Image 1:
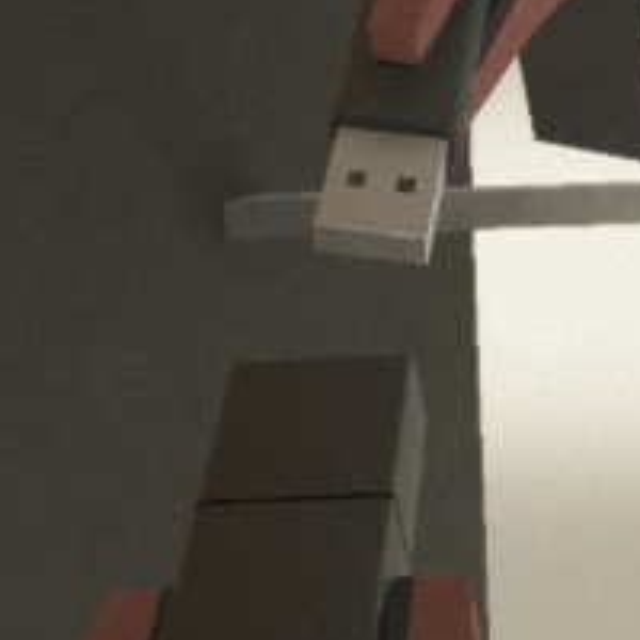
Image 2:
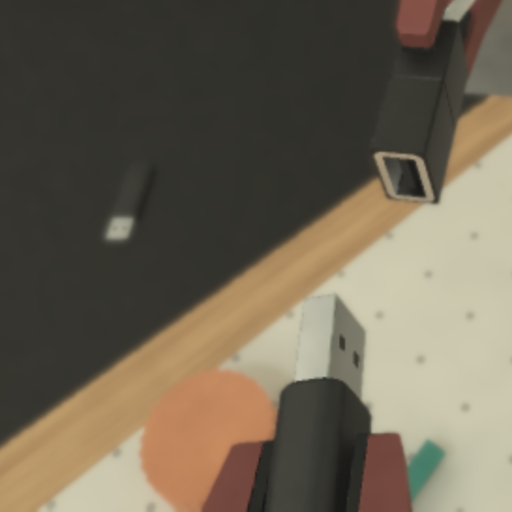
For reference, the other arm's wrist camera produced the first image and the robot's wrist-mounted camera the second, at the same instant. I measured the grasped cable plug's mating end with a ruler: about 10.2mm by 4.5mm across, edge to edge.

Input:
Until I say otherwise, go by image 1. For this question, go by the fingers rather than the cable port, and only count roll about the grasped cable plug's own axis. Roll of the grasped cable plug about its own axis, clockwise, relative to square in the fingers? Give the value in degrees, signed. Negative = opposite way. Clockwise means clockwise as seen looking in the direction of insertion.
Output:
-10
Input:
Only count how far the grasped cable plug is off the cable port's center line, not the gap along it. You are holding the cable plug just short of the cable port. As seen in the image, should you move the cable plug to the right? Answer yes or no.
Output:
No
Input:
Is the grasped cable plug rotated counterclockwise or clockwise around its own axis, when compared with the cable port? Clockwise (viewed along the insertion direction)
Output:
counterclockwise
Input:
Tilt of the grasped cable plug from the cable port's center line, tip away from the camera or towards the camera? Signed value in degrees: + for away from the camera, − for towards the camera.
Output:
13
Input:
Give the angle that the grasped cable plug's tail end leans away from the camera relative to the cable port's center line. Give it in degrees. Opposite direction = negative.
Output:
-13
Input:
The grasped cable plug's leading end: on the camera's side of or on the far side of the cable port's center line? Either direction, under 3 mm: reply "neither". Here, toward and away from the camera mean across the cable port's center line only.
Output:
far side
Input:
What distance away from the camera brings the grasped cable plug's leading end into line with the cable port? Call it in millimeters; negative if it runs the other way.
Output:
-4.2
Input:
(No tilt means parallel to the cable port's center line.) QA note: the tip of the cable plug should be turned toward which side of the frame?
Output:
Right
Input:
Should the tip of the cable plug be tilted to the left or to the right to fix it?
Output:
The tip should be tilted to the right.
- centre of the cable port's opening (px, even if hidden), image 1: (329, 395)
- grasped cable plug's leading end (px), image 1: (371, 245)
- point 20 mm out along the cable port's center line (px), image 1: (362, 215)
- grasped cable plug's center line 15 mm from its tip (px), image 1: (400, 113)
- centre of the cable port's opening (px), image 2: (405, 177)
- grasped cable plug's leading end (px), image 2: (336, 314)
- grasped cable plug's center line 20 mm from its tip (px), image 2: (320, 477)
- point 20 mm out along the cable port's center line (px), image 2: (370, 312)
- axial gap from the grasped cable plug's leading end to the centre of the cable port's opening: 20.8 mm
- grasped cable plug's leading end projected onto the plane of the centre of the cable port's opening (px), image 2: (375, 175)
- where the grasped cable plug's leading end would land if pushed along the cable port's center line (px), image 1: (338, 433)
